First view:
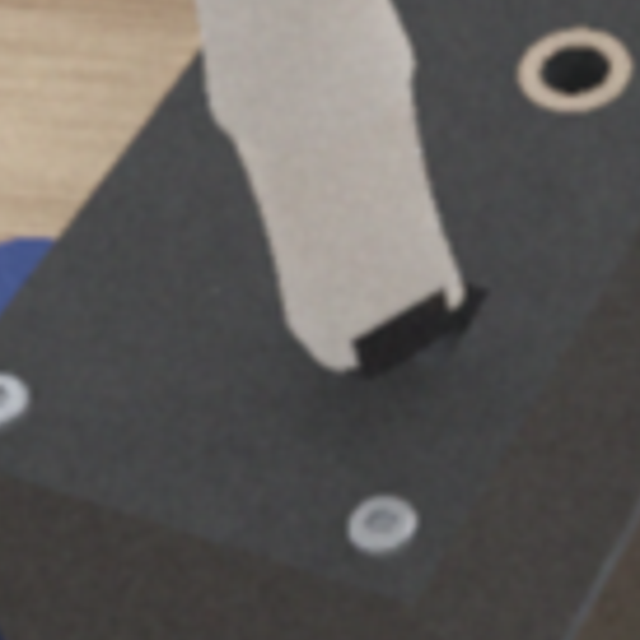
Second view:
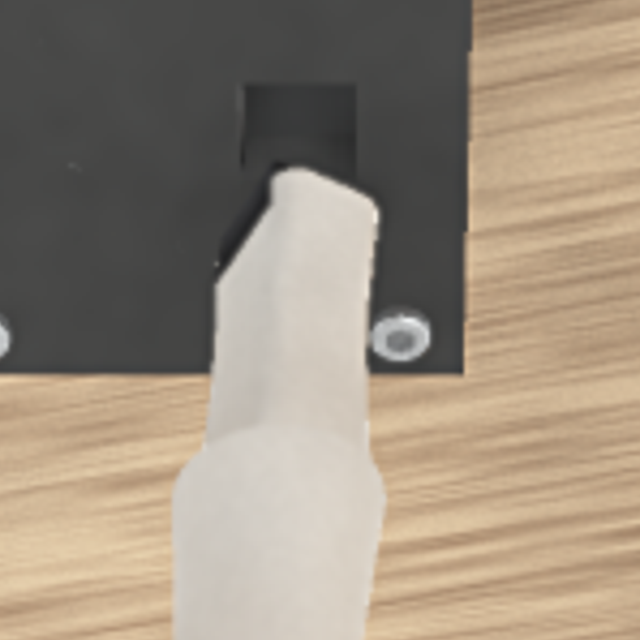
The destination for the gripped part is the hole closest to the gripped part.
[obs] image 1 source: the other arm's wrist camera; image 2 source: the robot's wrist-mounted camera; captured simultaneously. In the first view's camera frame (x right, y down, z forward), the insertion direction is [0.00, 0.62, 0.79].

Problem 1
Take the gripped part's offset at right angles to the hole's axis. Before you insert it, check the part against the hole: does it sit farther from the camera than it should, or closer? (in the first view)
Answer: Closer
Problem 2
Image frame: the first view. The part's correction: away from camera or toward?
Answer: Away from the camera.
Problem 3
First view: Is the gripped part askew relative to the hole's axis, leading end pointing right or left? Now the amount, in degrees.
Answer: 0°
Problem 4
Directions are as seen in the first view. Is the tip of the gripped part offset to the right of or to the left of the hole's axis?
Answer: Left
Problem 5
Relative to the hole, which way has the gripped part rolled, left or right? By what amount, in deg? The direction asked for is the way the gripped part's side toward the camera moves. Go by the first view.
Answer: Left, 30°
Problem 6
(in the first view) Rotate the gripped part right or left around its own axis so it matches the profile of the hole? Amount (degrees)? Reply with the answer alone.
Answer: Right, 30°
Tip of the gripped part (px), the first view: (387, 347)
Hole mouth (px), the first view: (418, 314)
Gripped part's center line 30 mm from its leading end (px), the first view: (319, 104)
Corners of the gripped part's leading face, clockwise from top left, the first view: (348, 344), (395, 316), (425, 349), (378, 377)
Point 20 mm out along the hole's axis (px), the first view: (376, 159)
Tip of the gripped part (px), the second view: (299, 194)
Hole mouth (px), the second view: (297, 131)
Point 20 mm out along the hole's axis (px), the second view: (285, 302)
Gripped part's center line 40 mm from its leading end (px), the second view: (272, 586)
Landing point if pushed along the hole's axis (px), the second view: (300, 182)
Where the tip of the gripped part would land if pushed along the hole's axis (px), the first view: (390, 358)
